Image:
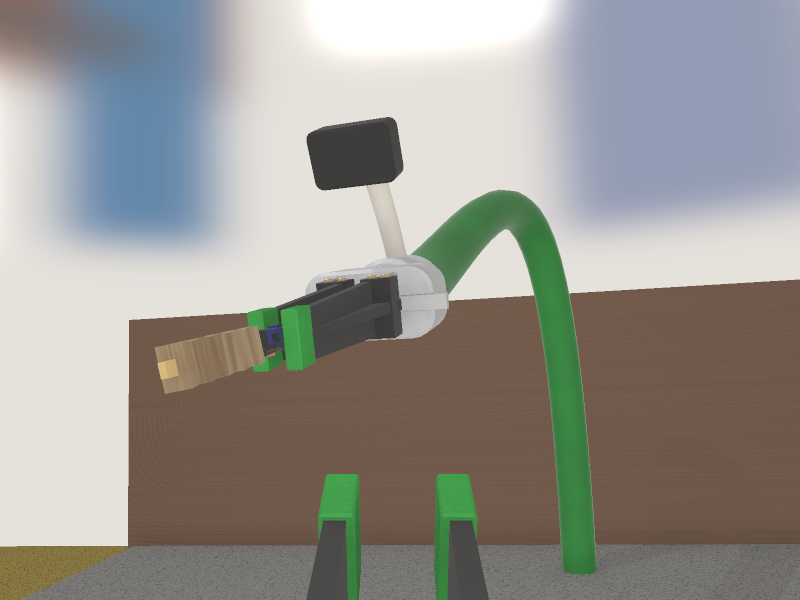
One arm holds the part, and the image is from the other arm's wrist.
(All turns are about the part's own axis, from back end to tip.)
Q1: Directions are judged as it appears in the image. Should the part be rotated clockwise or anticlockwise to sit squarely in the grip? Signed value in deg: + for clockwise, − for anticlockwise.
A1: 8

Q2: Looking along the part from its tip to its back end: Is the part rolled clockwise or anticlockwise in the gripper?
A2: anticlockwise
